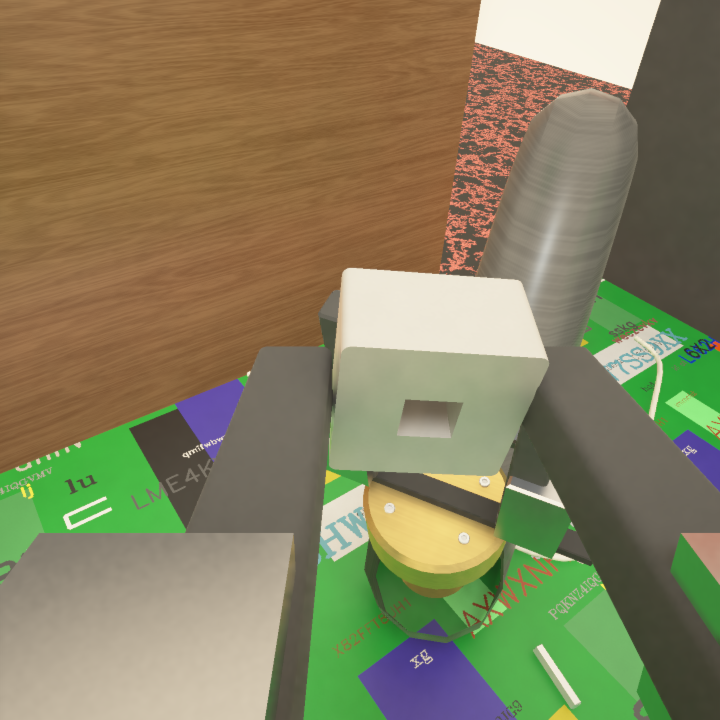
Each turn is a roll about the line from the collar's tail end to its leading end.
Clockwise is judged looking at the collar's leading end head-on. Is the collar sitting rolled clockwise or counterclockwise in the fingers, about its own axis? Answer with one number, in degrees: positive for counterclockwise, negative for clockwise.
+6

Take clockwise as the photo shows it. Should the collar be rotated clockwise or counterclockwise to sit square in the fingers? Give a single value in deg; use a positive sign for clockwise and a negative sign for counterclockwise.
-6

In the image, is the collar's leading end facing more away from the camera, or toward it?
Away
